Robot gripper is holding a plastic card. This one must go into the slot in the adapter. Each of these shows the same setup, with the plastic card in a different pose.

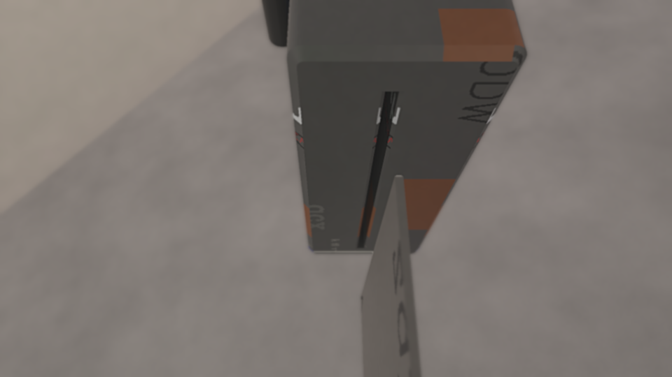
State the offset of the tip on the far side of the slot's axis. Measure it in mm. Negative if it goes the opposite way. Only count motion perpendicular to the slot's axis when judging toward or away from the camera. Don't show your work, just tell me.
0.0
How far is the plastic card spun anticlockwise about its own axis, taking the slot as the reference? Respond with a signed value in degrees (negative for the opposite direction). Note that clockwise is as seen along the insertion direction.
0
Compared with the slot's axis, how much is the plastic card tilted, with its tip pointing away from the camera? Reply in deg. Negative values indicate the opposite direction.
0
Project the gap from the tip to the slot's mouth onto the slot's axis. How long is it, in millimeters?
10.6 mm

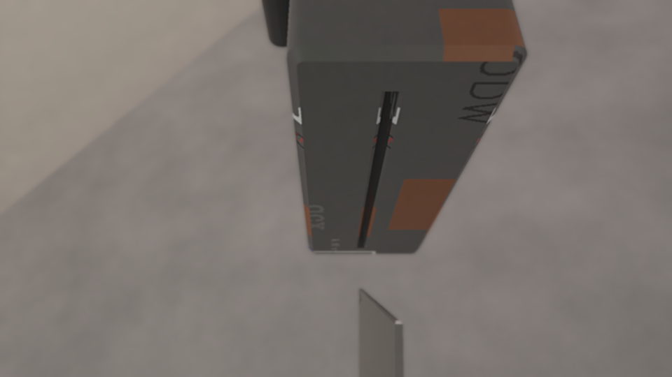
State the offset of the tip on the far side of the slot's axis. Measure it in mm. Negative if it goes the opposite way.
+5.4
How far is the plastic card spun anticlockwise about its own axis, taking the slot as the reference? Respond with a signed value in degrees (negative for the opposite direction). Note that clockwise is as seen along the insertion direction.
0
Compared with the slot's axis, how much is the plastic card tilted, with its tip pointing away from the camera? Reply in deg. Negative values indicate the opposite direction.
-18
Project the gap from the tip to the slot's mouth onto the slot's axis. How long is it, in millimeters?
16.3 mm

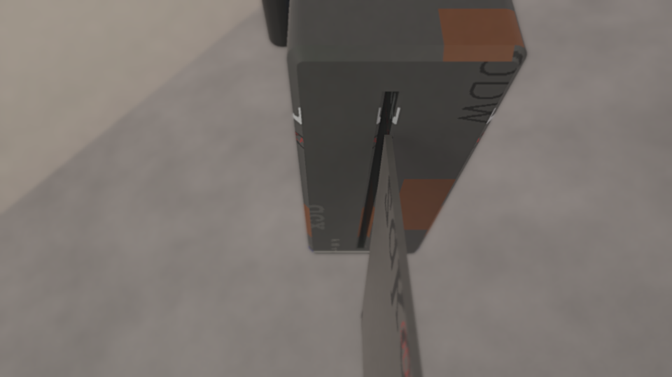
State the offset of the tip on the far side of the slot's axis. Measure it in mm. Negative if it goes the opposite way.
+6.2
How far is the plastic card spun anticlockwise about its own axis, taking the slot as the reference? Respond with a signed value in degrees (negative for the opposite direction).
0
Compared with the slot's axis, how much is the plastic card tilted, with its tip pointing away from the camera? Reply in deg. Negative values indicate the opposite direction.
+14
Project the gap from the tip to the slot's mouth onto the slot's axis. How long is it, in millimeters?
7.2 mm

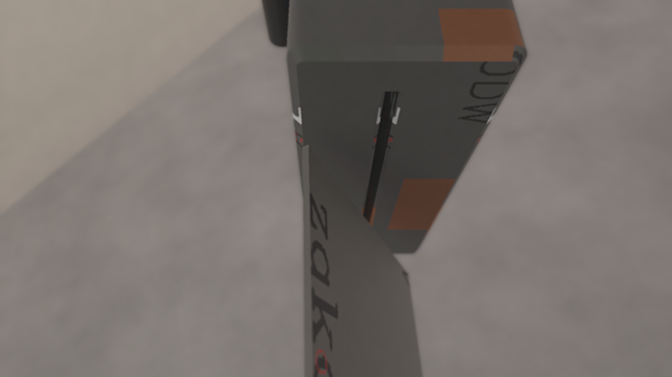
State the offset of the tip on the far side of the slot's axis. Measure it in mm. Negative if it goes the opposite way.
+5.1
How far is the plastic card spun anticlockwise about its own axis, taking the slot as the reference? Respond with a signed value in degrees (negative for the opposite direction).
+23
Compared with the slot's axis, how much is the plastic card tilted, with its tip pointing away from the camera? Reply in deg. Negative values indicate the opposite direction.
+4
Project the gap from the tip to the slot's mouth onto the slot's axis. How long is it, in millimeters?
3.4 mm

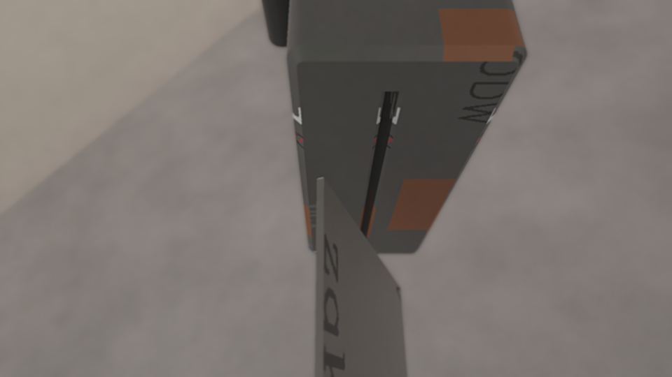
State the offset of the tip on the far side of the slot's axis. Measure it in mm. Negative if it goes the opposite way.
+3.9
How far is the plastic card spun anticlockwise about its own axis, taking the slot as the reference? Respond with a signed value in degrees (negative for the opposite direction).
+18
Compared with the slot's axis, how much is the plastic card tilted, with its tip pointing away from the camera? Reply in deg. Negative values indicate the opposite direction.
0
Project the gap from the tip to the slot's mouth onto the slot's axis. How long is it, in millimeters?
8.0 mm

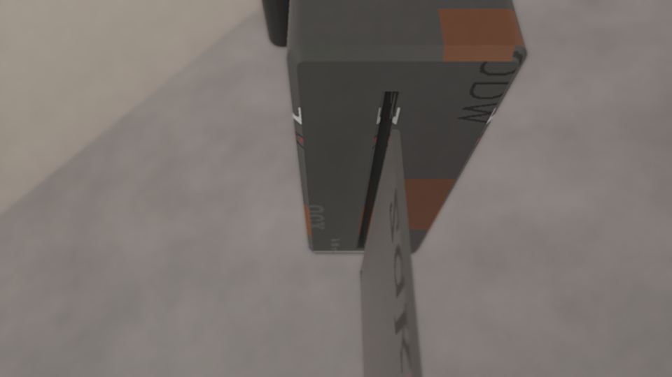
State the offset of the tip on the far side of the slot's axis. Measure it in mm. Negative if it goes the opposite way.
-0.3
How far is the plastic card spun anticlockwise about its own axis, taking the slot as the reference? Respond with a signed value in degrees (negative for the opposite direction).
0
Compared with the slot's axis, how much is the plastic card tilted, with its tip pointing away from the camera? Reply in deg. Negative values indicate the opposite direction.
0
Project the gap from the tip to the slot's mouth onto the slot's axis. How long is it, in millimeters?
5.1 mm

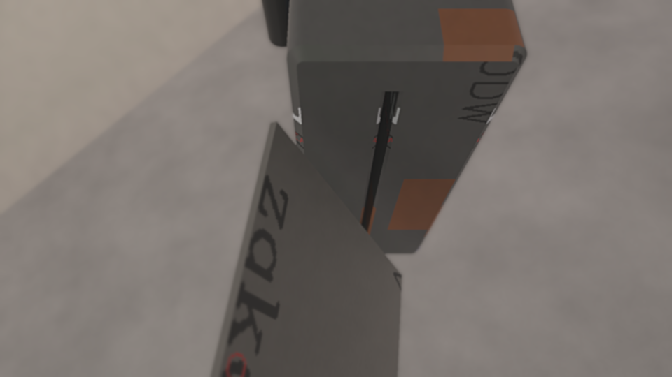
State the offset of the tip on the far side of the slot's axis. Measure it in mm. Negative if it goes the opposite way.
-2.0
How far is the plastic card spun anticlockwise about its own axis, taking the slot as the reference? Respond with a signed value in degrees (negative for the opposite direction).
+24
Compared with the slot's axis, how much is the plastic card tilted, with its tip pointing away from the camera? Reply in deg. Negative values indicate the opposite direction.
+2
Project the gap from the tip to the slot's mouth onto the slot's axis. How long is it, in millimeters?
5.0 mm

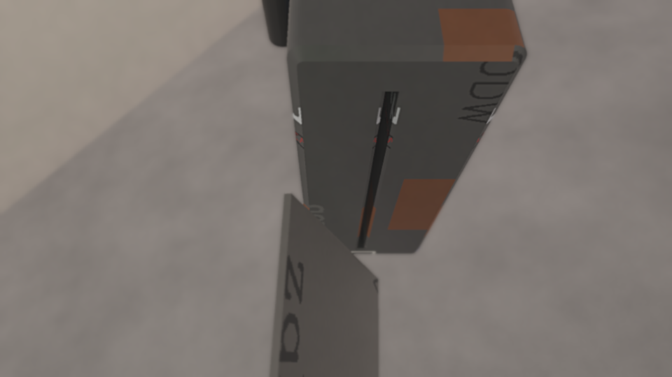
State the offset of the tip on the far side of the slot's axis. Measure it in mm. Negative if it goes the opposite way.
+1.3
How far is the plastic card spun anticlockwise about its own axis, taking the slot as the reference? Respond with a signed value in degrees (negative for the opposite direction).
+16
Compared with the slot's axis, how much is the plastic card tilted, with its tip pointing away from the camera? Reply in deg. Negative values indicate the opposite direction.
-6
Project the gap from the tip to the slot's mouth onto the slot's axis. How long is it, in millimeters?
8.8 mm
